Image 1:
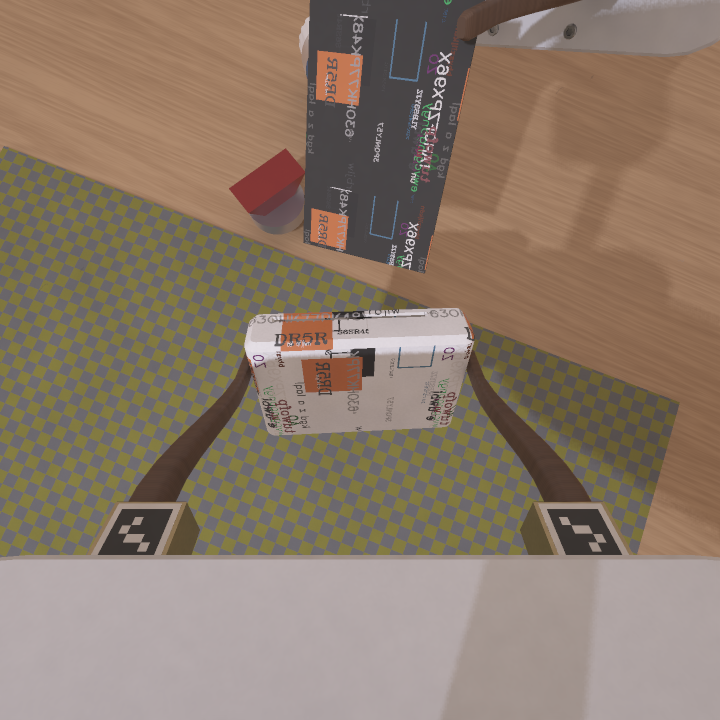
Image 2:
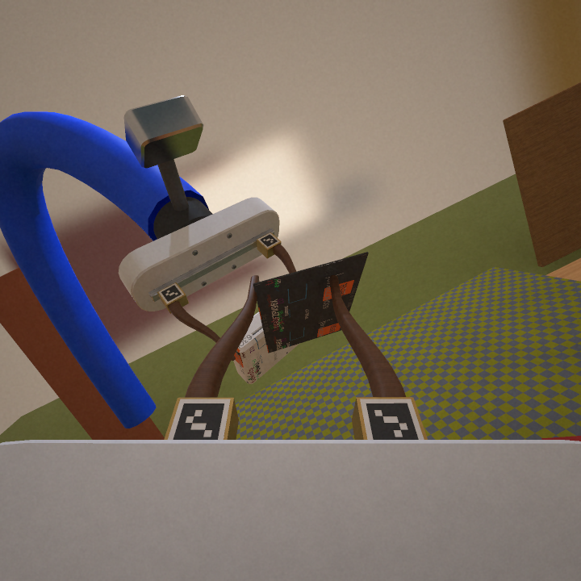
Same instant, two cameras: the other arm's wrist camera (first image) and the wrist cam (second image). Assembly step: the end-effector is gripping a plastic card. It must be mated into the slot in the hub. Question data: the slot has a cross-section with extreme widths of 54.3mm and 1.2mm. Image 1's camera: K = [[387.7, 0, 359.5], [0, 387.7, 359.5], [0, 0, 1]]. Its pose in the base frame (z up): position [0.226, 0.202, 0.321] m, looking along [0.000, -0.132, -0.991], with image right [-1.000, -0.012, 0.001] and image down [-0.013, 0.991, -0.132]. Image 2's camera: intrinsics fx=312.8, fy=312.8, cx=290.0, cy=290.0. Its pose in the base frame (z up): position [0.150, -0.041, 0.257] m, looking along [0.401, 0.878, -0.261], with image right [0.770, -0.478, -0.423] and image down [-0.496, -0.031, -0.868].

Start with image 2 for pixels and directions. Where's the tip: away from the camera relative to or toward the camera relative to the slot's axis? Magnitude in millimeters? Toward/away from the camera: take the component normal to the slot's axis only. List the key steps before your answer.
Image 2: tip at (306, 340), slot at (280, 312)
Image 1: tip at (361, 257), slot at (350, 316)
Let g be the gap along the axis, d the offset away from image 2's camera, and s the offset to the right in image 2
s ≈ 17.0 mm
In image 2 it looks -20.8 mm out along the axis: 0.62 g + 0.78 d - 0.05 s = -20.8
In image 1 it looks 24.3 mm out along the axis: 0.78 g - 0.49 d + 0.39 s = 24.3
Solving: g = 4.4 mm, d = -29.1 mm
=> Toward, 29.1 mm
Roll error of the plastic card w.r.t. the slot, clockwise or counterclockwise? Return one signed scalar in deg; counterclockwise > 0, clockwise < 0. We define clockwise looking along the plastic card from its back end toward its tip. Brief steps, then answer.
Across its tip, its midline runs from (270, 352) to (341, 329)
Matched to the slot, that would run from (278, 366) to (331, 316)
So it's rolled about 26° clockwise
=> -26
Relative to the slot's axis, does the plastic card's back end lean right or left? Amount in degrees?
Right, 1 degree
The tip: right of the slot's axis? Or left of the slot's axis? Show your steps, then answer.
Tip at (306, 340), slot at (280, 312)
Gap along the axis ≈ 4.5 mm
Pushed straight in, it lands at (306, 344)
Its miss has a component of 23.6 px right
Scale that way ≈ 1.39 px/mm
Offset = 23.6 / 1.39 = 17.0 mm
=> Right
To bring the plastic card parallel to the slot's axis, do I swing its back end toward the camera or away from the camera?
Away
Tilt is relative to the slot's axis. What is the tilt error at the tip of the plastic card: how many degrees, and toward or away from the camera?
11° away from the camera
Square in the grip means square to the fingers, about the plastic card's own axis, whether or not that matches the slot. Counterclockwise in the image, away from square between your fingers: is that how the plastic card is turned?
Yes
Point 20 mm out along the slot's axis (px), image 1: (349, 268)
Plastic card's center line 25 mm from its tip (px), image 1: (369, 193)
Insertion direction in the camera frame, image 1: [-0.01, 0.71, 0.71]
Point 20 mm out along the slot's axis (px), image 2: (278, 295)
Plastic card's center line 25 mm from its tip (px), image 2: (307, 325)
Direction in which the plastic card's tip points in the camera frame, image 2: [0.01, 0.51, 0.86]
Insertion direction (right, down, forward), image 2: [0.04, 0.67, 0.74]
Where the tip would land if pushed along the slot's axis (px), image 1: (361, 267)
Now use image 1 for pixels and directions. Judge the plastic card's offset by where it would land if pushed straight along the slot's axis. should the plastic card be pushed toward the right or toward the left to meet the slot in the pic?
toward the left
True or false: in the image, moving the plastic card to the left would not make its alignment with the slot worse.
True
